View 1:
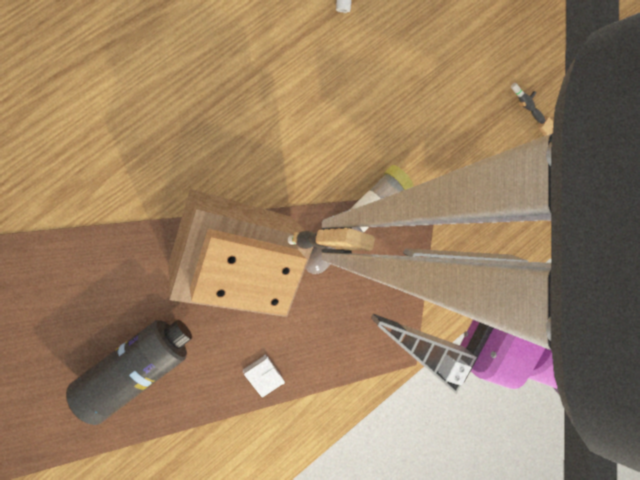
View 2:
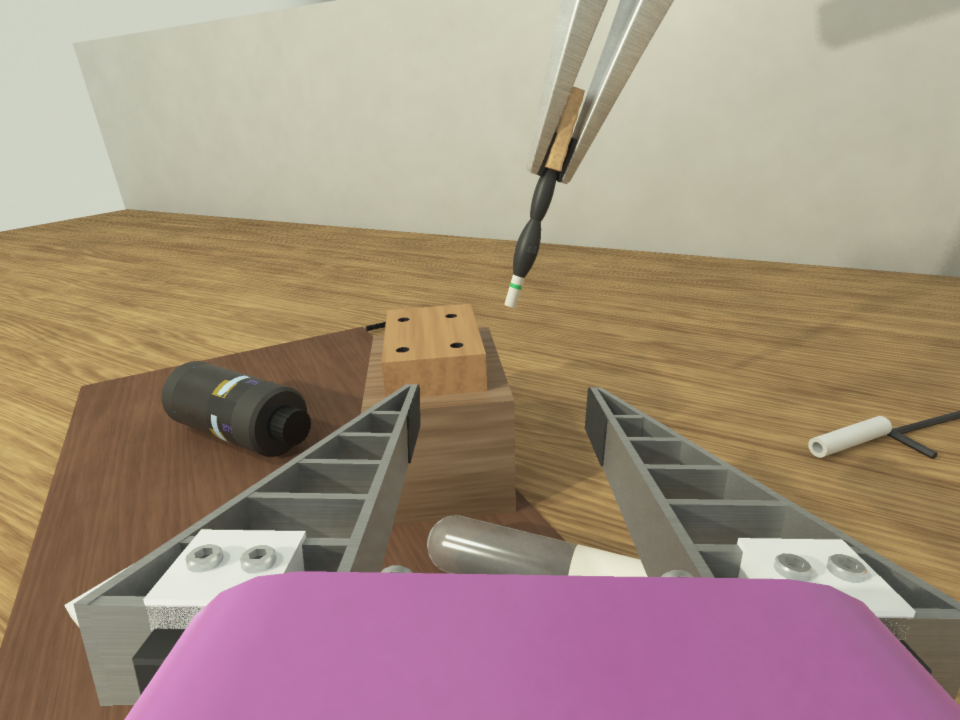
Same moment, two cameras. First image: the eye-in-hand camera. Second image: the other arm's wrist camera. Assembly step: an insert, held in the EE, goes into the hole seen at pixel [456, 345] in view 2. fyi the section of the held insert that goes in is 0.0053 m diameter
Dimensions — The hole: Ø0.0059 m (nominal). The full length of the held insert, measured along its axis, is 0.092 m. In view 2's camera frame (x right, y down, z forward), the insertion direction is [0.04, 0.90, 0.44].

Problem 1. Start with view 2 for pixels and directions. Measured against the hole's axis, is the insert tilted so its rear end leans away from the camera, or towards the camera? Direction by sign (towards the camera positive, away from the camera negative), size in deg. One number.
-8

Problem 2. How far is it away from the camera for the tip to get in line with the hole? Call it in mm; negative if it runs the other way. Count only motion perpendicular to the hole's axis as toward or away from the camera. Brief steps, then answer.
View 2: tip at [510, 305], hole at [456, 345]
View 1: tip at [291, 239], hole at [285, 271]
Let g be the gap along the axis, d the offset away from view 2's camera, and s the offset to the right in view 2
s ≈ 24.7 mm
In view 2 it looks 16.3 mm out along the axis: 0.92 g + 0.4 d - 0.02 s = 16.3
In view 1 it looks -13.9 mm out along the axis: 0.5 g - 0.73 d - 0.47 s = -13.9
Solving: g = 13.0 mm, d = 12.1 mm
=> -12.1

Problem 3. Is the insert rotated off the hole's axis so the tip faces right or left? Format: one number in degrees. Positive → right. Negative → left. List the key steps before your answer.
Tip at [510, 305]
50 mm back along its center line: [543, 194]
If it were straight, that would be at [507, 191]
The difference has a component of 36.7 px right
At about 2.38 px/mm, that's 36.7 / 2.38 = 15.4 mm
Its rear end leans asin(15.4 / 50) = 18° that way, so its tip points left
=> -18
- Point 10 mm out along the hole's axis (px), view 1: [290, 277]
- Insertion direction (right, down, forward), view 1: [-0.36, -0.33, 0.87]
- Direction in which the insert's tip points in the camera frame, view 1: [-0.37, 0.00, 0.93]
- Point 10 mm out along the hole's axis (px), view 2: [455, 324]
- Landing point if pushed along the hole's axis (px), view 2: [510, 332]
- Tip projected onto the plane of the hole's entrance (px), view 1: [285, 233]

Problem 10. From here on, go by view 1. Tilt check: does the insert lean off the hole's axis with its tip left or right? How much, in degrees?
Left, 2 degrees
